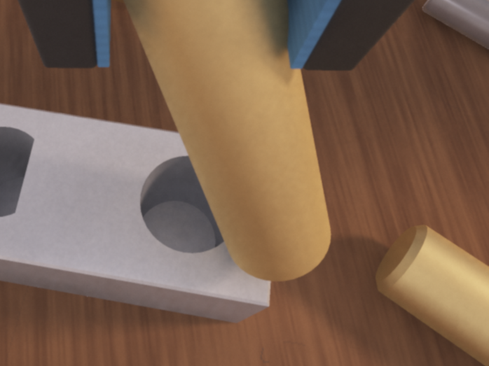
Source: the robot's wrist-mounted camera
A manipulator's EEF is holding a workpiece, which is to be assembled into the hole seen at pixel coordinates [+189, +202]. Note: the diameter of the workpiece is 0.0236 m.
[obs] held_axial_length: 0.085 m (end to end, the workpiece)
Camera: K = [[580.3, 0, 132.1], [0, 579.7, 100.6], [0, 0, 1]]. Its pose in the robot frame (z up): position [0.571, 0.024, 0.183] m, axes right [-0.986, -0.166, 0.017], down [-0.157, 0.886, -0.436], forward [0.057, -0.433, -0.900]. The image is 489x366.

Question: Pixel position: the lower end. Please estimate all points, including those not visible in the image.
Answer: (278, 238)

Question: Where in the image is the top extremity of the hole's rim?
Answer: (187, 155)

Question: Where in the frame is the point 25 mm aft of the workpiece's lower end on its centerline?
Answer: (258, 173)

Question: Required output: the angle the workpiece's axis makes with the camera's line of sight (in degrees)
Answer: 32

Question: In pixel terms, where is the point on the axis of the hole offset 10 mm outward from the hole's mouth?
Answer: (194, 190)

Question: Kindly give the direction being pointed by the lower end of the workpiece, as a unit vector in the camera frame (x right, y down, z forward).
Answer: [0.32, 0.69, 0.65]

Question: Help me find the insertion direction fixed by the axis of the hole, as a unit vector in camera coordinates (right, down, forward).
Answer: [-0.02, 0.44, 0.90]

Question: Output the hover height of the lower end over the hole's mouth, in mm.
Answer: 6.3

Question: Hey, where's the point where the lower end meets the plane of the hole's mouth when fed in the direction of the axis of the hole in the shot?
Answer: (271, 244)

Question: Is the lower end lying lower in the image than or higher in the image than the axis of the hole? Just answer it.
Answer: Lower

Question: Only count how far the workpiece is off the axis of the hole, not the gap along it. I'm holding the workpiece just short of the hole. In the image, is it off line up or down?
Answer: down

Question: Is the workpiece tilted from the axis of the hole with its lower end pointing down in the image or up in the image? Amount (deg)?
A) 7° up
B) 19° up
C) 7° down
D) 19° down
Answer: D

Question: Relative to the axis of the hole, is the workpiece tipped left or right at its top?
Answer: Left

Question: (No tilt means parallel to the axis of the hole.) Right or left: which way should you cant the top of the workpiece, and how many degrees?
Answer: Right, 20 degrees

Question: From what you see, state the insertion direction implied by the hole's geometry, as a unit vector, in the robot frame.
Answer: [0.00, 0.00, -1.00]

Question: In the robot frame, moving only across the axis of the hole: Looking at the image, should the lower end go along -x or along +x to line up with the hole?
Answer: +x

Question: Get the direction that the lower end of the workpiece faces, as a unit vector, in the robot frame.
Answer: [-0.39, 0.27, -0.88]
